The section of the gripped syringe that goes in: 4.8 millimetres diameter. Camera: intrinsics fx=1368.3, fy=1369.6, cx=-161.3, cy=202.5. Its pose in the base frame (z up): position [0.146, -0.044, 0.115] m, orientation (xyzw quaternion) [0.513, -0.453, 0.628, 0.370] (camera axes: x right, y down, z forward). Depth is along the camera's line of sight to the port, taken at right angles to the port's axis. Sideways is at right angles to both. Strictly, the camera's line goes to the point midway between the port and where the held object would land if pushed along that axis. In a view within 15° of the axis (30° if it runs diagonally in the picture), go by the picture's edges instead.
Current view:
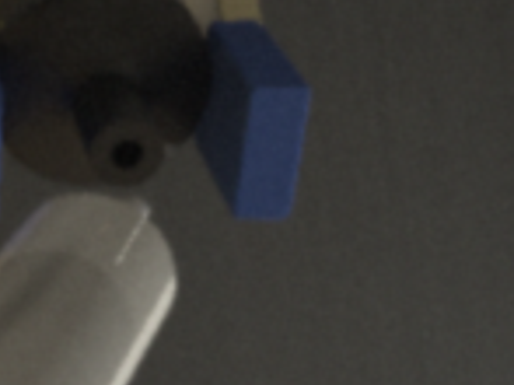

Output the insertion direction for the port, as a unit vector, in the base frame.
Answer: [0.72, -0.68, 0.14]
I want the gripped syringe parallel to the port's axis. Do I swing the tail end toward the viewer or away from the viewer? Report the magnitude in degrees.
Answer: 14.8 degrees away
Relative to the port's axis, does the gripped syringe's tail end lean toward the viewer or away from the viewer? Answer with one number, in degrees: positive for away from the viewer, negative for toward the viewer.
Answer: -14.8
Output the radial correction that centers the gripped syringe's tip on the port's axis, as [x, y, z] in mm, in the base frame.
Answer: [0.1, 0.5, 1.9]
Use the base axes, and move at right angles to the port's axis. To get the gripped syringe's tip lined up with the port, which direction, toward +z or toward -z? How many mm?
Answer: 2 mm +z
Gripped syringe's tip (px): x=135, y=208
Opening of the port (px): x=127, y=154
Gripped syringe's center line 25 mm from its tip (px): x=84, y=282
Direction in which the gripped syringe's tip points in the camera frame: [0.44, -0.38, 0.81]
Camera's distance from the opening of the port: 21.9 cm
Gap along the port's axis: 16 mm
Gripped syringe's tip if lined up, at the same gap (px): x=148, y=204
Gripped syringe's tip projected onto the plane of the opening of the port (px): x=115, y=158
